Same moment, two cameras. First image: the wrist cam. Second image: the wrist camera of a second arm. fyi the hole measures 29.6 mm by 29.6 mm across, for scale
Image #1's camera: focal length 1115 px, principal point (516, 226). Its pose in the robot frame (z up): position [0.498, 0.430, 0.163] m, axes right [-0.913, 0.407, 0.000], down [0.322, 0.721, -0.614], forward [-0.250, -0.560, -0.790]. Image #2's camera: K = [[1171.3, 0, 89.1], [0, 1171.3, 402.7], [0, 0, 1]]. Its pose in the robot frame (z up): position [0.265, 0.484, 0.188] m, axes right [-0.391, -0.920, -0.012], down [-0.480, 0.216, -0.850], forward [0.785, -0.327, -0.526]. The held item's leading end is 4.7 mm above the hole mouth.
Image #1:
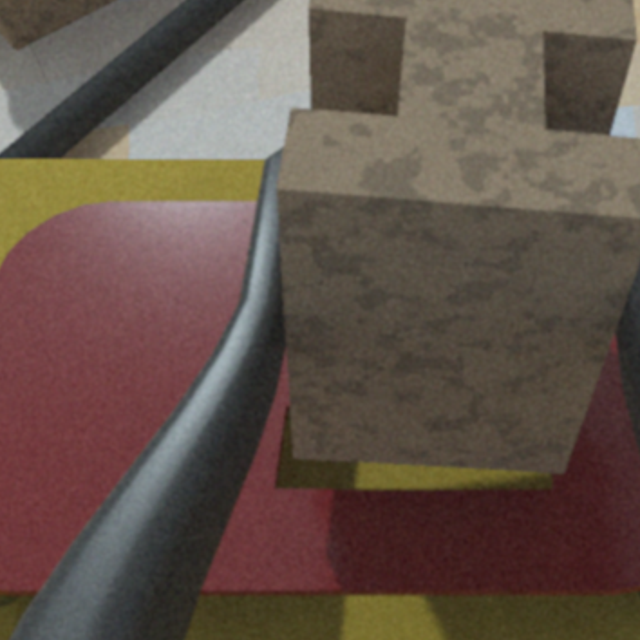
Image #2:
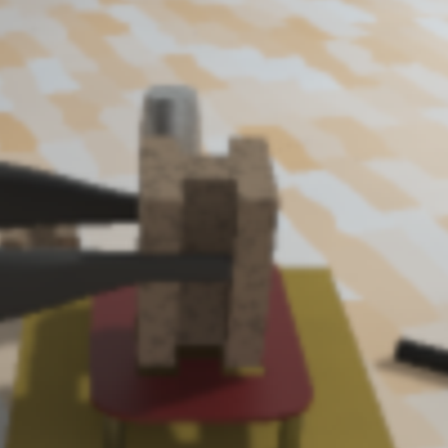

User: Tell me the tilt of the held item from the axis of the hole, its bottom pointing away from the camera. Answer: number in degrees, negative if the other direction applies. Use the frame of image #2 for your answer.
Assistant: 7
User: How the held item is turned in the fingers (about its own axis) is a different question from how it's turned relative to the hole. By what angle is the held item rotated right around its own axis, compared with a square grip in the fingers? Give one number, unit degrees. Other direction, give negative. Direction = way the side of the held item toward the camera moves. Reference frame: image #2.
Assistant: 0
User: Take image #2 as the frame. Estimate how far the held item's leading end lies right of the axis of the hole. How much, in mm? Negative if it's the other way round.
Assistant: 0
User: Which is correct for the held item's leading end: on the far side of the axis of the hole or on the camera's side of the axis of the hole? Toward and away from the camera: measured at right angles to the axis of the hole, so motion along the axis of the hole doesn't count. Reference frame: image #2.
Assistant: camera's side
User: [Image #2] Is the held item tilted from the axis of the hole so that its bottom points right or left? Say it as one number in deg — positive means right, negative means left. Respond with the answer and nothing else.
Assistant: -1
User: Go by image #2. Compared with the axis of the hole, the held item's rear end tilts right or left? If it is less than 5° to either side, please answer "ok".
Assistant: ok
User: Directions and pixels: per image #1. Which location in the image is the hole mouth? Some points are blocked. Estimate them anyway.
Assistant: (420, 368)
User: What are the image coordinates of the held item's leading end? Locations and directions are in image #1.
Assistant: (436, 350)
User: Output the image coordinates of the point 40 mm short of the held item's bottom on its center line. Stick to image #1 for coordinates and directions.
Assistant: (470, 94)
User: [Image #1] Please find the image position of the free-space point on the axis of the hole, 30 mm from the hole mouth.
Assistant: (398, 202)
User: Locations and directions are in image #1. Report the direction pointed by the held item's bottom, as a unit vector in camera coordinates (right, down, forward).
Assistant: [-0.13, 0.62, 0.78]
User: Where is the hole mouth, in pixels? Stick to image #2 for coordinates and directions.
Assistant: (197, 343)
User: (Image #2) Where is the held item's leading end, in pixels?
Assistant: (196, 330)
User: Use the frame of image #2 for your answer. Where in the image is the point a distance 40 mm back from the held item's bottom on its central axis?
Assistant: (206, 177)
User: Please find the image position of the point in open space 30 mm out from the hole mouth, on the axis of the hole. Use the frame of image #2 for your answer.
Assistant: (202, 227)
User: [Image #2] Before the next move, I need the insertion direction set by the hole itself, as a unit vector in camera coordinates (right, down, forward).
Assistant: [0.01, 0.85, 0.53]
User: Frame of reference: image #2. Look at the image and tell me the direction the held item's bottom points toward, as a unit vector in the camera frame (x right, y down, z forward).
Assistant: [0.00, 0.78, 0.63]
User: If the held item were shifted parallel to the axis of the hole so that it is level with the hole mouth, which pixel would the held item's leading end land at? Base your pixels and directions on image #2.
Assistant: (195, 348)
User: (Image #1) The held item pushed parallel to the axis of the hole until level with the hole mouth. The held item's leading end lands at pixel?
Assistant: (438, 372)
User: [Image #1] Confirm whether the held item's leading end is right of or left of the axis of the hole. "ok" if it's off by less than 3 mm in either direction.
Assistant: ok
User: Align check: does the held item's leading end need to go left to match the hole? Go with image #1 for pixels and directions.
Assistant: yes
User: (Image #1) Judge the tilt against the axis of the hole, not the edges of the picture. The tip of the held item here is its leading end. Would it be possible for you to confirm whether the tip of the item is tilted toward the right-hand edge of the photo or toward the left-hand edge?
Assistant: It is tilted toward the left-hand edge.
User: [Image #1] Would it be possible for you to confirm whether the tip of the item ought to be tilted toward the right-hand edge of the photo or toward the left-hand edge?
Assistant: It ought to be tilted toward the right-hand edge.
